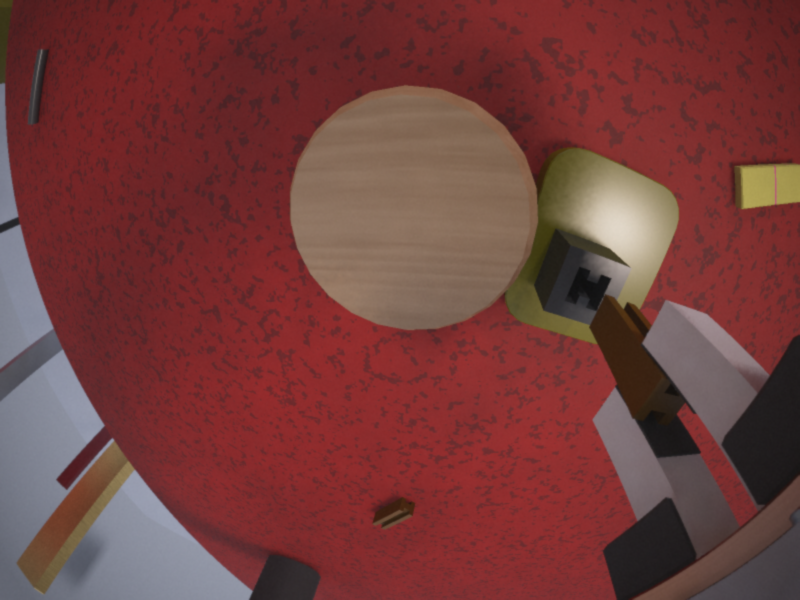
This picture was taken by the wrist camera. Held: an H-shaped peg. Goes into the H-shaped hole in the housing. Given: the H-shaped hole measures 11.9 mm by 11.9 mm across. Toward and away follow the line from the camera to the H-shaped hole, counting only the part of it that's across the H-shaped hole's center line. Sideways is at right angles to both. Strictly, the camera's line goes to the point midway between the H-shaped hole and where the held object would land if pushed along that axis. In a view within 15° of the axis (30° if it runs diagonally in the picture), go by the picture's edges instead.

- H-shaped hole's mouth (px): (588, 289)
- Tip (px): (612, 316)
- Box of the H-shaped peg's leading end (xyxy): [589, 295, 634, 335]
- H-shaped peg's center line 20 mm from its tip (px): (638, 356)
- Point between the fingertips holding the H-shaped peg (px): (651, 368)
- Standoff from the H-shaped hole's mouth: 11.0 mm
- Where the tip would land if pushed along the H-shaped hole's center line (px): (600, 299)

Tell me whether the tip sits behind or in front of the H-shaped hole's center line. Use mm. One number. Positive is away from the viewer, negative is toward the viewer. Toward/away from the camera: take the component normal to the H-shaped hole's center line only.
5.5

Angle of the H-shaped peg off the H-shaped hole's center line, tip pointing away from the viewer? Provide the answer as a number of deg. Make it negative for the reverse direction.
0

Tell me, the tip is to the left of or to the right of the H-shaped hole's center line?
Right

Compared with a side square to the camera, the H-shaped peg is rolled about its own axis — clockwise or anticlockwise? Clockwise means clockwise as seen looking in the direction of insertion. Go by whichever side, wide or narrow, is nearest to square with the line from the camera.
Anticlockwise
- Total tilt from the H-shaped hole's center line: 0°
